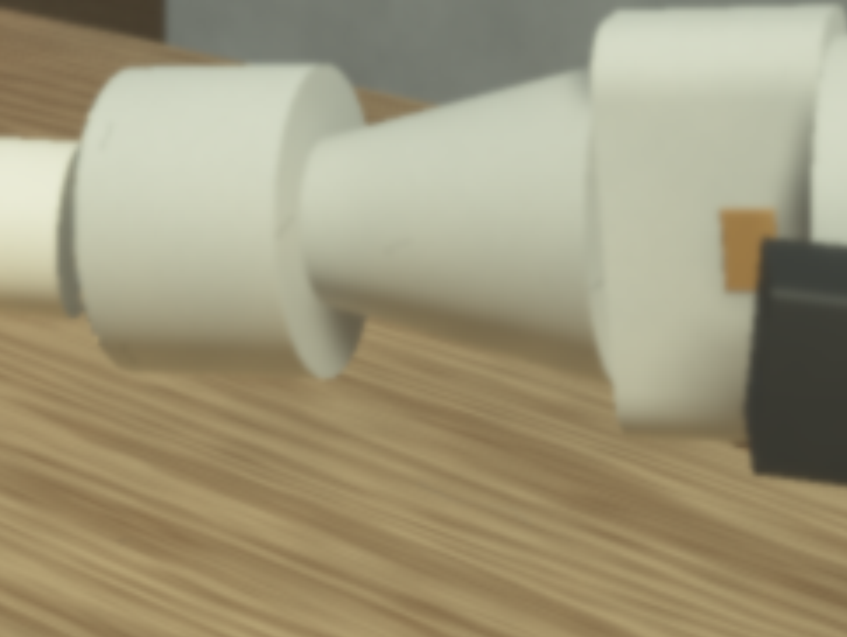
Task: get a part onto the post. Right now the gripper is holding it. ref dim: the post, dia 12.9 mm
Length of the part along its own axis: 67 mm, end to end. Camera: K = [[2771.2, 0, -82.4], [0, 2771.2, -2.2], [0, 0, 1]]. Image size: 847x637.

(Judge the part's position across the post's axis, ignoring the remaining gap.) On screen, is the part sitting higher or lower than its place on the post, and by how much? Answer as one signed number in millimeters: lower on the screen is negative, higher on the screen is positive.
+1.1 mm
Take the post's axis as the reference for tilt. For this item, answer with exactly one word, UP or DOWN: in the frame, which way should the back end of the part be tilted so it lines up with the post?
DOWN
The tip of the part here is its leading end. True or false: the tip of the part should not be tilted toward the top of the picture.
False
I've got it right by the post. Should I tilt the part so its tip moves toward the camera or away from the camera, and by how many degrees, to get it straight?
Tip toward the camera, 9°
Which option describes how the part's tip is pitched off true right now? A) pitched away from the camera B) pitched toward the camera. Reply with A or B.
A
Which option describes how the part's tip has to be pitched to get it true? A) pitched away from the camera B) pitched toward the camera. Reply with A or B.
B
